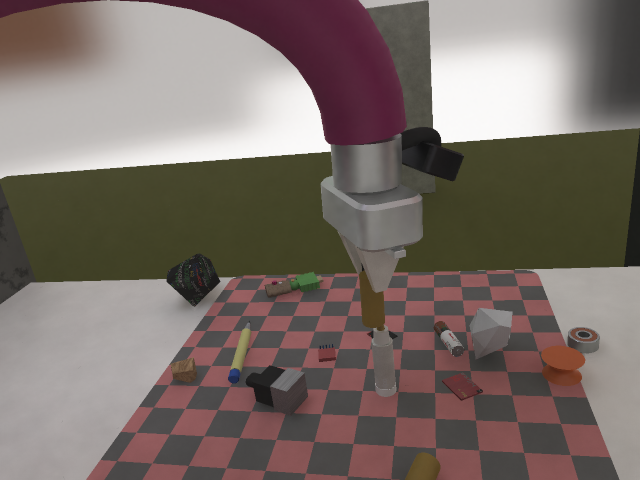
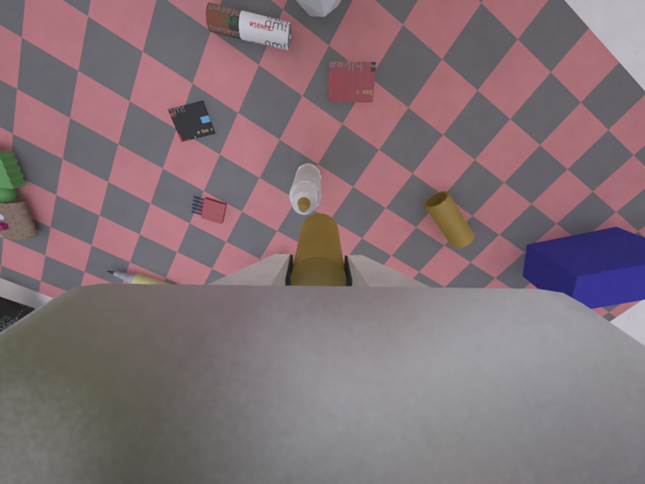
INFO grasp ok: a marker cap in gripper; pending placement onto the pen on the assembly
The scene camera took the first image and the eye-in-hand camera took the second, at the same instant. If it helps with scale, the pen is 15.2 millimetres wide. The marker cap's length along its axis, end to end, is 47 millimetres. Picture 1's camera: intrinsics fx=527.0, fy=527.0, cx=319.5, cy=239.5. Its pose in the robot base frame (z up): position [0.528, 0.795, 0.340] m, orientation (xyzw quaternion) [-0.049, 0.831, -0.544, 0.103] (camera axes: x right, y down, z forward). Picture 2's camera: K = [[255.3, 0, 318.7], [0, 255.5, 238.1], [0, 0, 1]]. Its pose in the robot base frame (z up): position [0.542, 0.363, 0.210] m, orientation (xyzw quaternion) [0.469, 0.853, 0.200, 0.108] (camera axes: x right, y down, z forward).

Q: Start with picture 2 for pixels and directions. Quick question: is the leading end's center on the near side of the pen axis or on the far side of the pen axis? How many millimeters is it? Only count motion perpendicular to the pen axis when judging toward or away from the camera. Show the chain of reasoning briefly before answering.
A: Picture 2: leading end at [319, 231], pen at [303, 208]
Picture 1: leading end at [373, 322], pen at [380, 320]
Let g be the gap along the axis, d the offset away from picture 2's camera, and s the offset to the right in picture 2
s ≈ 9.5 mm
In picture 2 it looks 10.4 mm out along the axis: 0.34 g + 0.94 d - 0.09 s = 10.4
In picture 1 it looks -0.7 mm out along the axis: 0.85 g - 0.18 d - 0.5 s = -0.7
Solving: g = 6.8 mm, d = 9.5 mm
Final answer: 9.5 mm to the far side
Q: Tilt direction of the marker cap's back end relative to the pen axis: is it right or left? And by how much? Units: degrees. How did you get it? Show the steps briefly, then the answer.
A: Leading end at [319, 231]
30 mm back along its center line: [318, 258]
If it were straight, that would be at [319, 260]
The difference has a component of 1.0 px left
At about 2.33 px/mm, that's 1.0 / 2.33 = 0.4 mm
Its back end leans asin(0.4 / 30) = 1° that way, so its leading end points right
Final answer: 1° left
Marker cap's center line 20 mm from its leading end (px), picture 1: [372, 302]
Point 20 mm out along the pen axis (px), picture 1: [378, 301]
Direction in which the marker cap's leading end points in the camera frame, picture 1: [0.09, 0.93, 0.37]
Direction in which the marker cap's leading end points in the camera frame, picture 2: [0.01, -0.41, 0.91]
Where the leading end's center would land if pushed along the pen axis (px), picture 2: [319, 226]
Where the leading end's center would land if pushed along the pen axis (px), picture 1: [374, 328]
